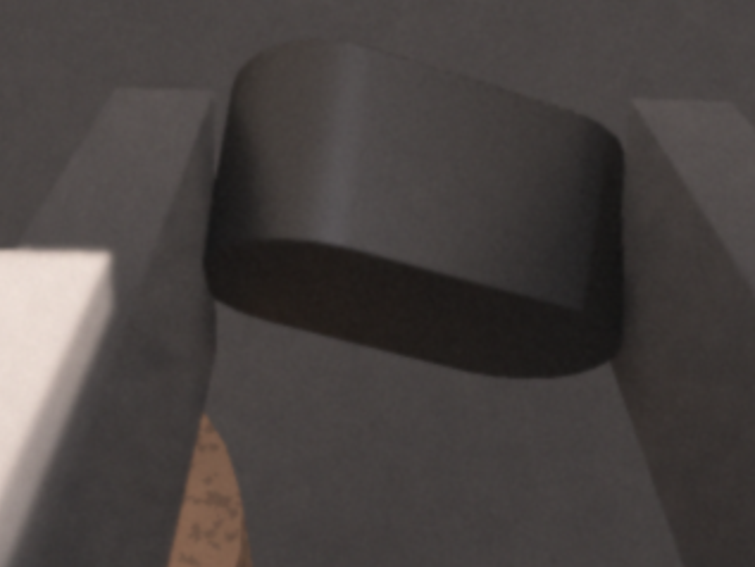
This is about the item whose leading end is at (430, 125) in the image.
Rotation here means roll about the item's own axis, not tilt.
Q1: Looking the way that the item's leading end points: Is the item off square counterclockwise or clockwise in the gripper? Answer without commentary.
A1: clockwise

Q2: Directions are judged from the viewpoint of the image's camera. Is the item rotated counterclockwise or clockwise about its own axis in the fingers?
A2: clockwise
